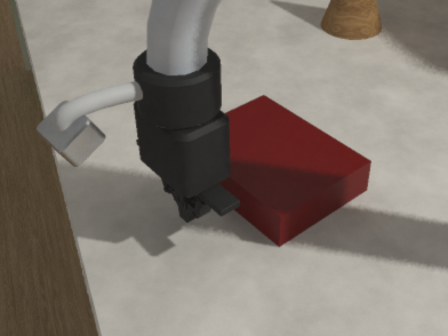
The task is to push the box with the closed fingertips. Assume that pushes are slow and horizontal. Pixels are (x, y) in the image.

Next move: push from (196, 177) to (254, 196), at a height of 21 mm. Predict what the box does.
It slides, and turns counterclockwise by about 10° (seen from above).

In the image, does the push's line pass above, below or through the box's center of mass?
Below it

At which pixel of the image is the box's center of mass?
(270, 162)
